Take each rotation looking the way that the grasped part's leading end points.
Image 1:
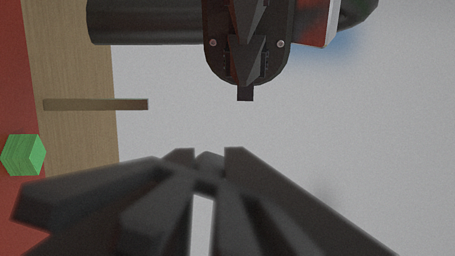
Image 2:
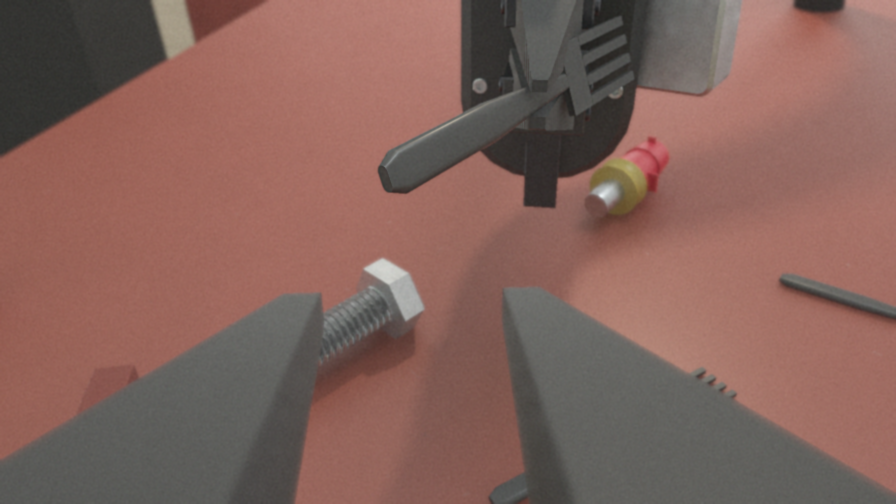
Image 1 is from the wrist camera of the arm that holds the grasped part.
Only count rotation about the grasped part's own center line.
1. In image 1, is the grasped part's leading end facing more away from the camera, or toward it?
Away
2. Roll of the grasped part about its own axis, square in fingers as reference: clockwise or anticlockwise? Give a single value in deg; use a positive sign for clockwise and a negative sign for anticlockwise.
20
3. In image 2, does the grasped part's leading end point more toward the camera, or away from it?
Toward
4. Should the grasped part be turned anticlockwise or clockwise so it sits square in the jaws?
Anticlockwise
